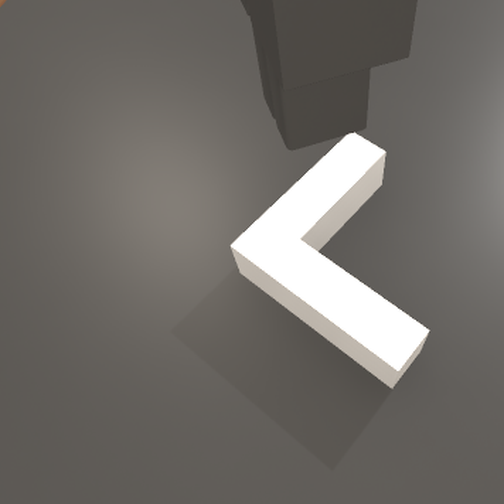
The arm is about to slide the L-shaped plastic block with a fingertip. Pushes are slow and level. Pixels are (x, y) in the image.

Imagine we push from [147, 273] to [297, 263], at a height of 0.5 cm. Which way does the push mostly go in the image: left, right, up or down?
right

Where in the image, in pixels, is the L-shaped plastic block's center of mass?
[326, 254]

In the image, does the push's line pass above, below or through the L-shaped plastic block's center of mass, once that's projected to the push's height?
Through it

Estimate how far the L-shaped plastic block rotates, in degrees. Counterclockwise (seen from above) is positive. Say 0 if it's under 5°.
0
